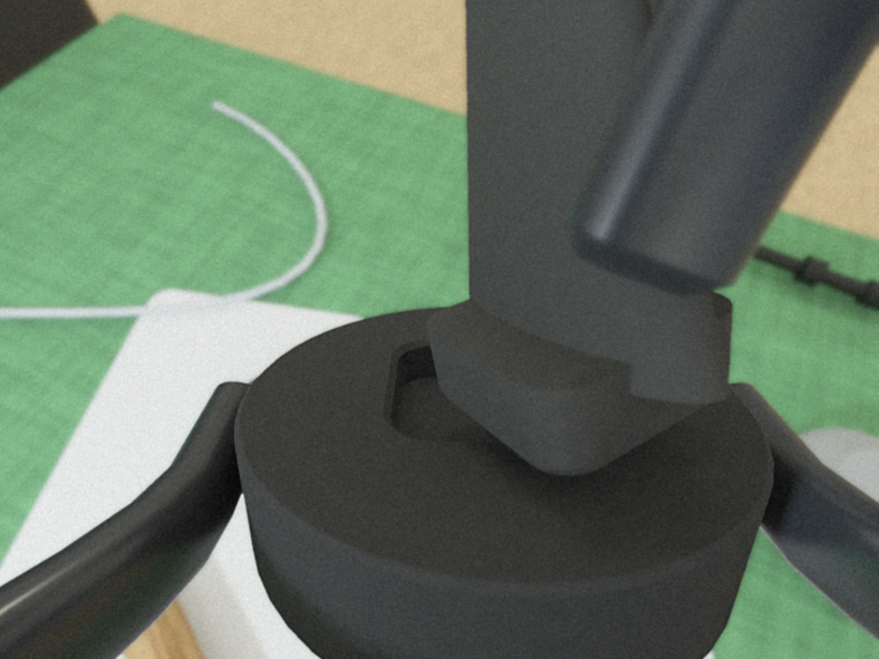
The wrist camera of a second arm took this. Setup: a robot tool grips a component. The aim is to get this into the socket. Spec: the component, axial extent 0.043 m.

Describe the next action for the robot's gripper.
Tilt the component's back end 11 degrees right and 4 degrees away from the camera, pivoting on its leading end. Turn it 28 degrees clockwise, as seen from its back end. Move the component 10.3 mm left and 9.6 mm away from the camera. Then push it straight in.
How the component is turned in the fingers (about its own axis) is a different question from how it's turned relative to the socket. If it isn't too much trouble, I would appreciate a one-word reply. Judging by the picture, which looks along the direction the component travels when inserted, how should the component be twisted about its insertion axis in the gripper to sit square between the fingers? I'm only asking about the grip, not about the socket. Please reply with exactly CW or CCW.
CW
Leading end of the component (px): x=572, y=386
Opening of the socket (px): x=494, y=380
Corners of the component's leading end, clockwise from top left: x=434, y=387, x=577, y=324, x=739, y=384, x=563, y=490
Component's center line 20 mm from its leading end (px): x=557, y=226
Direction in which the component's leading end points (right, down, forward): [0.19, 0.90, 0.39]
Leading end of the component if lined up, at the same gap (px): x=496, y=347
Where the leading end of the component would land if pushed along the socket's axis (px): x=567, y=423
